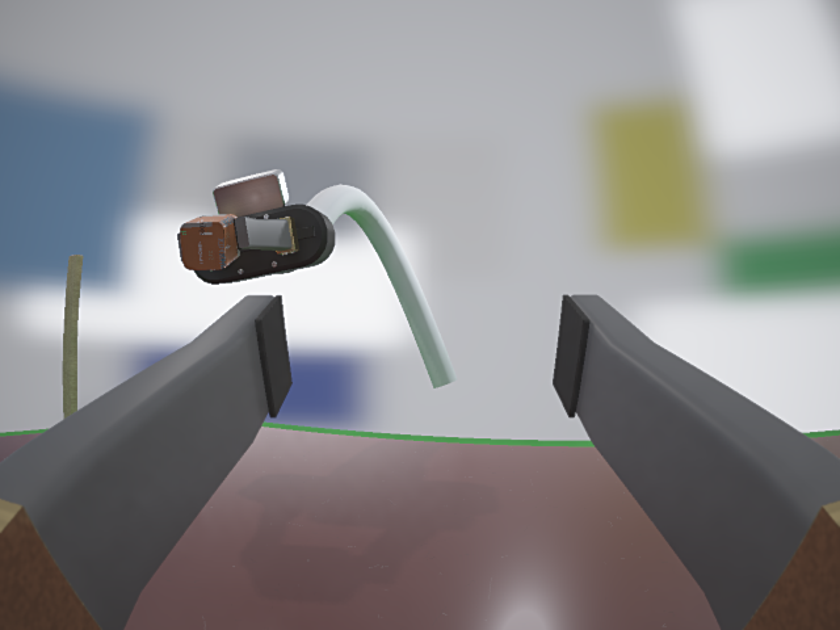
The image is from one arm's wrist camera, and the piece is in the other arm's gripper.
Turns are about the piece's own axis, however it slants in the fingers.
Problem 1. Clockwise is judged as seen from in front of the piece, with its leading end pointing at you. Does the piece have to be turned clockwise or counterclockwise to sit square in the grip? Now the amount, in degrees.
Counterclockwise, 11°
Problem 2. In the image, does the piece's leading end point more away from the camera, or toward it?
Toward
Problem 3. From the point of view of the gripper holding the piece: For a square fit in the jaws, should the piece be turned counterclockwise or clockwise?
Clockwise
